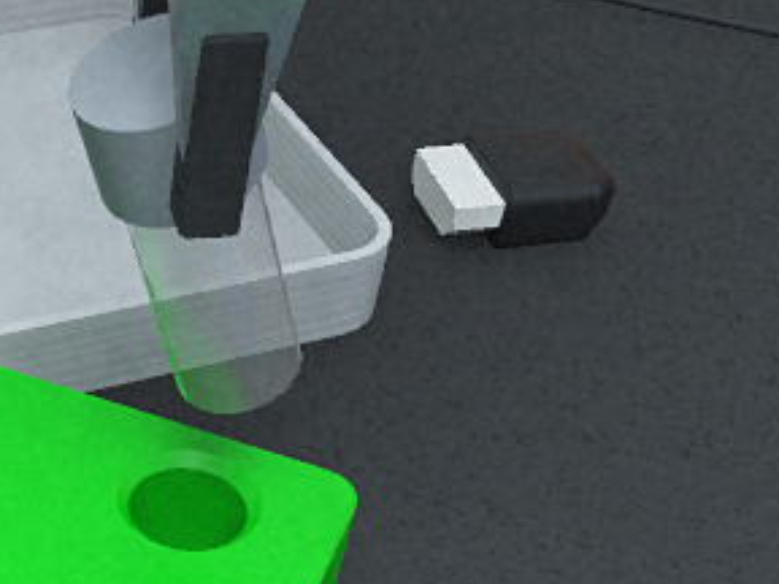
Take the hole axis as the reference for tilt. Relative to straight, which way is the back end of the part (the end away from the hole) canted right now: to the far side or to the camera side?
Camera side
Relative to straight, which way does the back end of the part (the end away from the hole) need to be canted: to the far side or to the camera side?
Far side
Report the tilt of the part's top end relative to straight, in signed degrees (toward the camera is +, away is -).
+9°
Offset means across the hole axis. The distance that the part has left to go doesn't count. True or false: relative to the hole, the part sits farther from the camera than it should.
True
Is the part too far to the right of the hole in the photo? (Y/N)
Y
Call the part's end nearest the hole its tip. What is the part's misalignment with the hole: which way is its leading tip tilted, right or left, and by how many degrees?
Right, 18 degrees
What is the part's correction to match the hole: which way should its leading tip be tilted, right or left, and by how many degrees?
Left, 18 degrees
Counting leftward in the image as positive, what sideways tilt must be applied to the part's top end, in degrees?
-18°
